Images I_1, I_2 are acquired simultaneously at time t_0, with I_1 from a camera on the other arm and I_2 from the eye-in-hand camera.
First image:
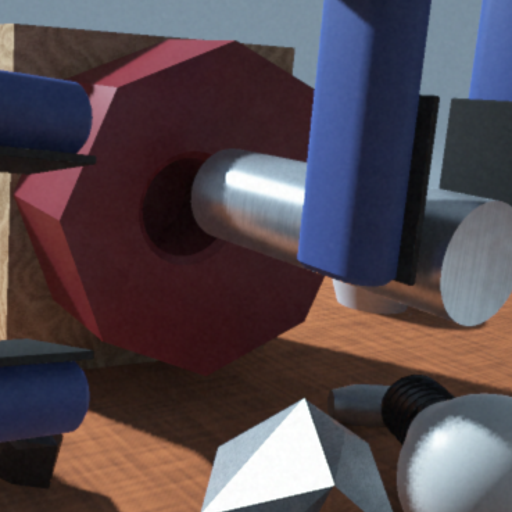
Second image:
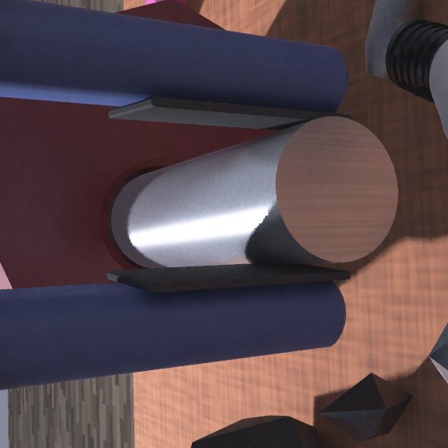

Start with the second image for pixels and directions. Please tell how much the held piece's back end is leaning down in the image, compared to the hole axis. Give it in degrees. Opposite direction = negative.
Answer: -5.5
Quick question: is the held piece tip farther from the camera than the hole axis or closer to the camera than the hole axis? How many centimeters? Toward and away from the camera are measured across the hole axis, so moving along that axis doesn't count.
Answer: closer, 0.70 cm
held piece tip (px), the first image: (228, 193)
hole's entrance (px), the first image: (191, 209)
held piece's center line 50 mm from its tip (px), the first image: (386, 237)
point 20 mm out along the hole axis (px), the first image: (231, 224)
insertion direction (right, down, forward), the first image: [-0.44, -0.24, 0.87]
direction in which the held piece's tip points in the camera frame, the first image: [-0.52, -0.23, 0.82]
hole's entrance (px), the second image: (163, 219)
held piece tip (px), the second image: (161, 220)
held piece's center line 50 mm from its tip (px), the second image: (269, 201)
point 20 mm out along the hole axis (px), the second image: (196, 221)
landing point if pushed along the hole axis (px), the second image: (135, 218)
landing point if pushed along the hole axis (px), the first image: (194, 182)
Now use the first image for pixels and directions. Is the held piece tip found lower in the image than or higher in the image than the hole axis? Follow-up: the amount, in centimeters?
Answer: higher, 0.68 cm
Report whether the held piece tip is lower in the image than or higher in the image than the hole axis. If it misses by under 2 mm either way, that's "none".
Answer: higher
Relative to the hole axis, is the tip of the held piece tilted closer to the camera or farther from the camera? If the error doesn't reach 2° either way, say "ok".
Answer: closer
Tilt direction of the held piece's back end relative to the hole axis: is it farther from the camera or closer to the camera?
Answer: farther
